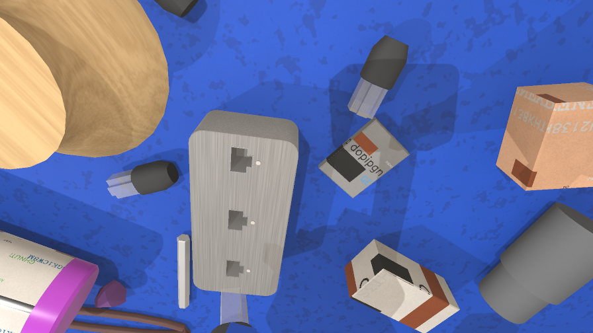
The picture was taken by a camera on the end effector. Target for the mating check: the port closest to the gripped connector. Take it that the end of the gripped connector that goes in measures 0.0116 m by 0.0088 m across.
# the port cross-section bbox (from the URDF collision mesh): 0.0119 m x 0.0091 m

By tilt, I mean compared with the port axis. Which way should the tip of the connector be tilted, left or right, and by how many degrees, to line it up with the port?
Right, 12 degrees

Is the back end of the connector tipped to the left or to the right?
right

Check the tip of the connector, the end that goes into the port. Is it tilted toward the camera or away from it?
Away from it

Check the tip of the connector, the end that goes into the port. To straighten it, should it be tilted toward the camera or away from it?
Toward the camera

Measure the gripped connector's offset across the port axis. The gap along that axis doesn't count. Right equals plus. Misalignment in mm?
5.6 mm

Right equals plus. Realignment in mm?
-5.6 mm

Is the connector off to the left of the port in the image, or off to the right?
It's off to the right.
